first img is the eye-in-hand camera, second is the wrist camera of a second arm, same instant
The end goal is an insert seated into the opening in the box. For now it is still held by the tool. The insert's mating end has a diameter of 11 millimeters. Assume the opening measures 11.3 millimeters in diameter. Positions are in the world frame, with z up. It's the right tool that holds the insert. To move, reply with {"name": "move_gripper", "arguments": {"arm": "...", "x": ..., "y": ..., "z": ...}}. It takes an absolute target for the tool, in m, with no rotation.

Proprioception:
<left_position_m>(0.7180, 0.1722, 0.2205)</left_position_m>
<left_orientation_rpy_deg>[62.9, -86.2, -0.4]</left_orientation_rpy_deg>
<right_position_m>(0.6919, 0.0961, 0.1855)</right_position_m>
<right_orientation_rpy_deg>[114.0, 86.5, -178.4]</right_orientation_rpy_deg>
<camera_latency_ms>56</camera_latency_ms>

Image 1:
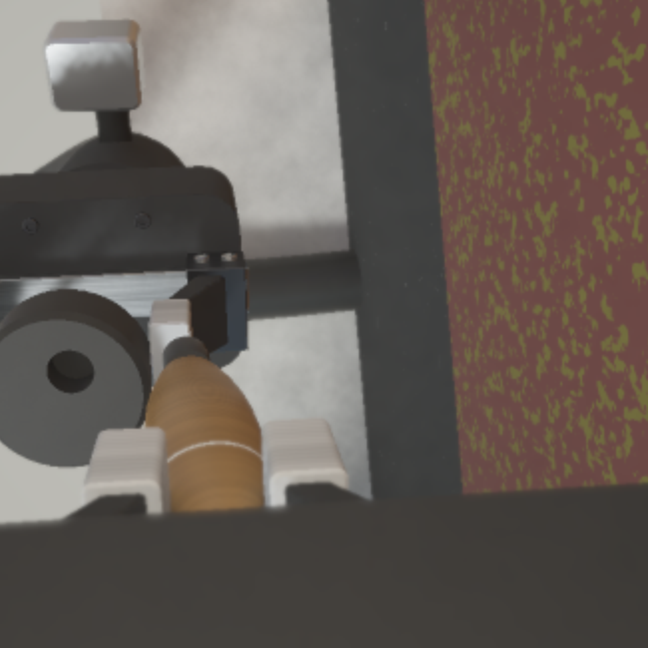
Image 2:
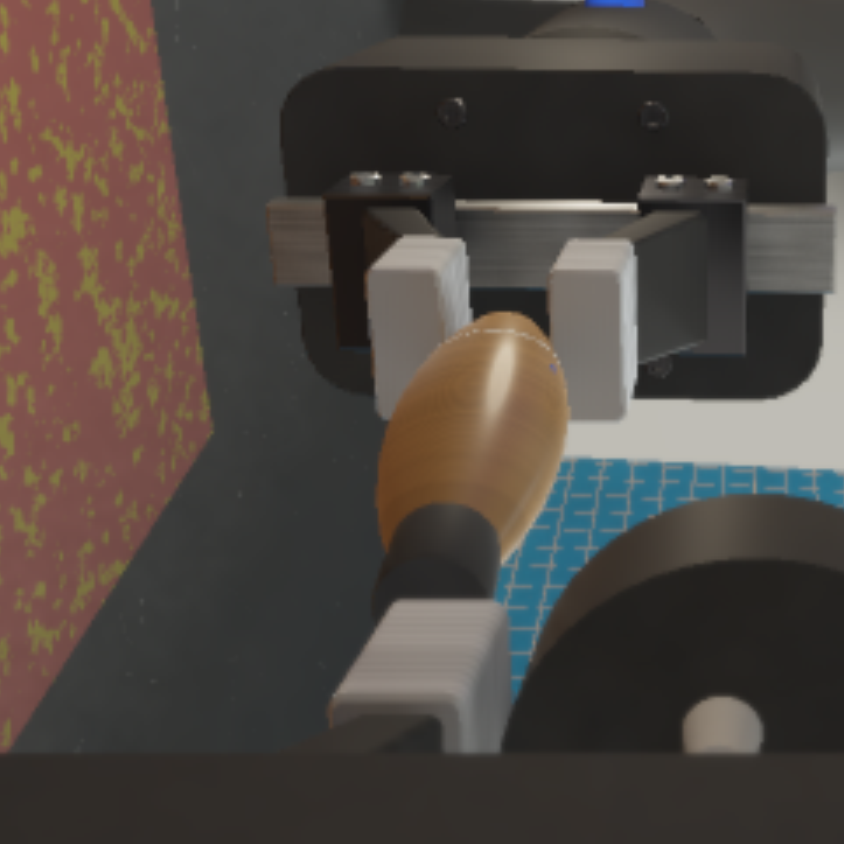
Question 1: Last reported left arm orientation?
[62.9, -86.2, -0.4]
